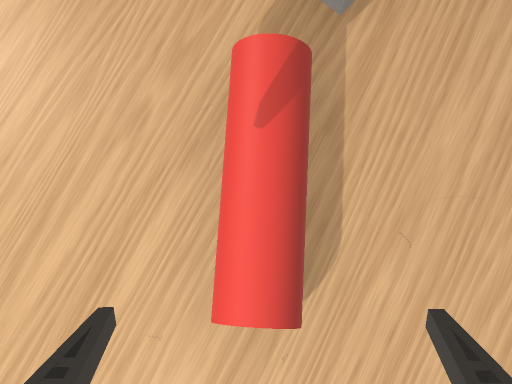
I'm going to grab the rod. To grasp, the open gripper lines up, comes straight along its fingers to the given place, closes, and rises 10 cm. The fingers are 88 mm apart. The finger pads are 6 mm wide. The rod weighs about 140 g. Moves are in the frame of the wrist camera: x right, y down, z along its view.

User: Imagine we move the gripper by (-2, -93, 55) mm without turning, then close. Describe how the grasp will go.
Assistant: The fingers miss it, and close on air.

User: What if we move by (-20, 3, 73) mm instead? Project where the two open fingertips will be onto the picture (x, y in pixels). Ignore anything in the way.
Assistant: (119, 278) and (319, 278)

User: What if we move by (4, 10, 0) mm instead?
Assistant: (128, 352) and (439, 354)

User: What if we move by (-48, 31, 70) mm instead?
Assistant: (53, 345) and (256, 347)

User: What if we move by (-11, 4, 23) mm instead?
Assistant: (102, 310) and (366, 311)
